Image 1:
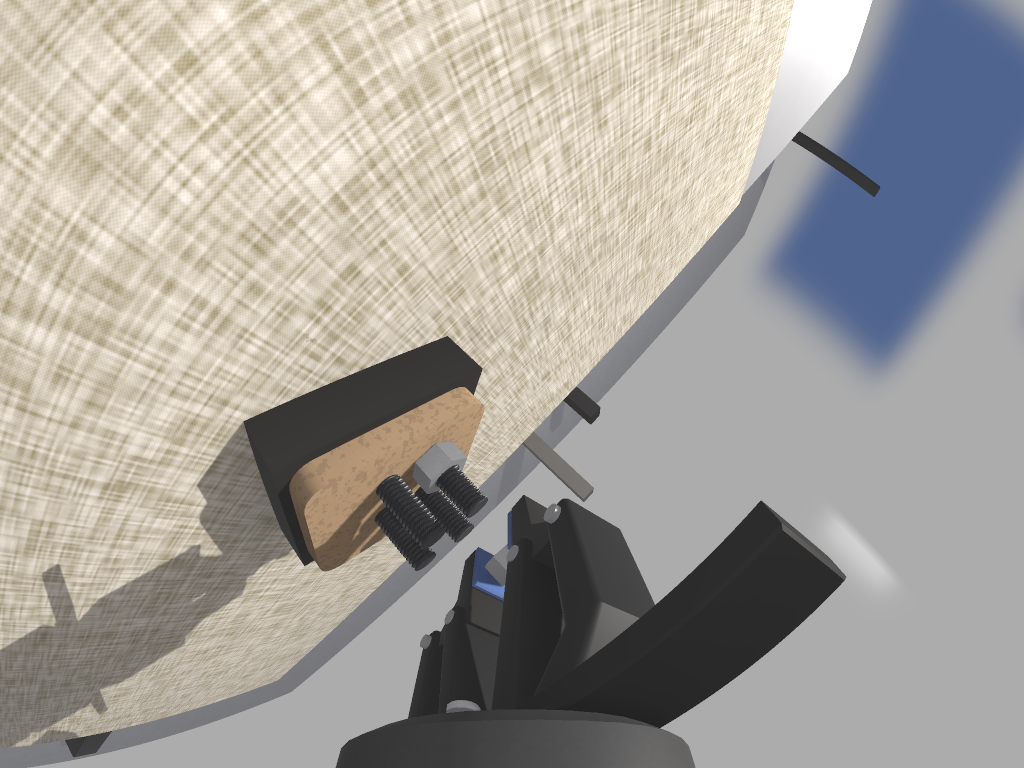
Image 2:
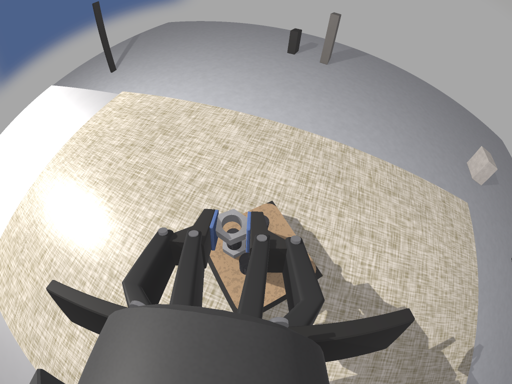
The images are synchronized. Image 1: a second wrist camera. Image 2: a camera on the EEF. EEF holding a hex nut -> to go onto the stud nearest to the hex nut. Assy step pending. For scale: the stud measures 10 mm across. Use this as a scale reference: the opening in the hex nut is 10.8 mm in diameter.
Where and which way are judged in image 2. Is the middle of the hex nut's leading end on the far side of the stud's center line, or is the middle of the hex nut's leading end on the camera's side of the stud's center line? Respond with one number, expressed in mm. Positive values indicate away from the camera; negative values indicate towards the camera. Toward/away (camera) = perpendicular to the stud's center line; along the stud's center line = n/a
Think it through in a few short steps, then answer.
Image 2: leading end at (232, 230), stud at (233, 234)
Image 1: leading end at (506, 547), stud at (477, 508)
Let g be the gap along the axis, d the offset away from image 2's camera, and s the offset to the right in image 2
s ≈ -0.5 mm
In image 2 it looks 2.7 mm out along the axis: 0.37 g + 0.93 d = 2.7
In image 1 it looks 15.0 mm out along the axis: 0.98 g + 0.16 d + 0.14 s = 15.0
Solving: g = 15.9 mm, d = -3.4 mm
So: -3.4
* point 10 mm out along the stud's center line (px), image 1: (498, 530)
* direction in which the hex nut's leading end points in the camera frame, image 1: [-0.67, -0.66, 0.34]
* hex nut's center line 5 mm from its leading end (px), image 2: (231, 226)
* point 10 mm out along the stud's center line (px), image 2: (232, 228)
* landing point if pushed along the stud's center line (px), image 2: (233, 240)
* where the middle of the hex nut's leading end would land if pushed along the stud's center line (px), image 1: (472, 511)

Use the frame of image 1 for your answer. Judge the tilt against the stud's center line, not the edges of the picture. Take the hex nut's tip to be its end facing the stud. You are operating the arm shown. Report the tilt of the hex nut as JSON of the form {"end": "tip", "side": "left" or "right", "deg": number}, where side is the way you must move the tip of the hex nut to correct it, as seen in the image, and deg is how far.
{"end": "tip", "side": "left", "deg": 2}

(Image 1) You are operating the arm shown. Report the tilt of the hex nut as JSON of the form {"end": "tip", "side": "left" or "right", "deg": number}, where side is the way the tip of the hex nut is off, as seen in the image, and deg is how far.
{"end": "tip", "side": "right", "deg": 2}

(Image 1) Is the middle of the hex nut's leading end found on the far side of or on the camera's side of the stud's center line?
camera's side

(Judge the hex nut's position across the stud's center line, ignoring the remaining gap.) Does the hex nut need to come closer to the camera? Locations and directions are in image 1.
No.
